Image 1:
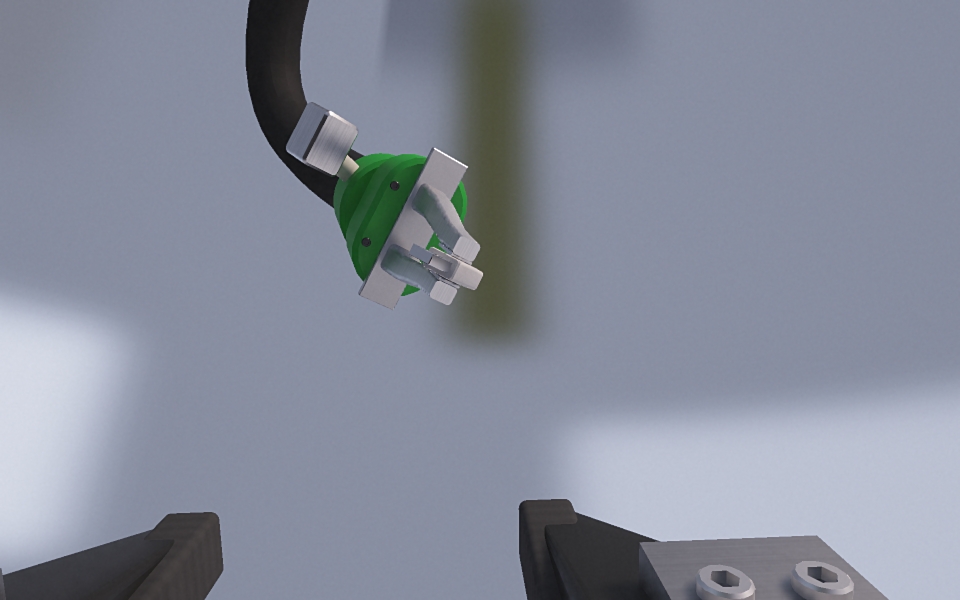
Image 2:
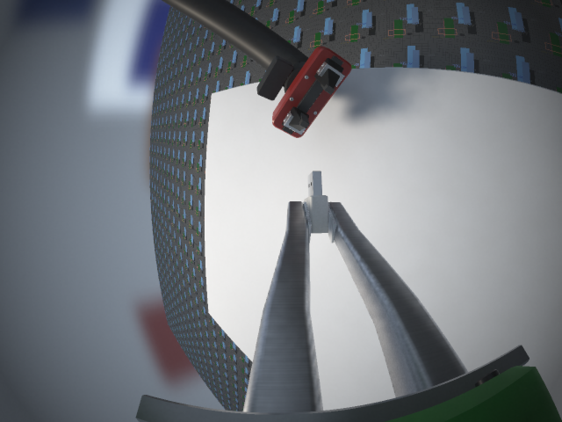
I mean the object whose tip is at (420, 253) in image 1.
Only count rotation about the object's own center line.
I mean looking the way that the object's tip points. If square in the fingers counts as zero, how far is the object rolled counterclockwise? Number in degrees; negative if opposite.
-3

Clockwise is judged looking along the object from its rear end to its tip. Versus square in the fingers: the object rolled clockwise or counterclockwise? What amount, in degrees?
3° clockwise
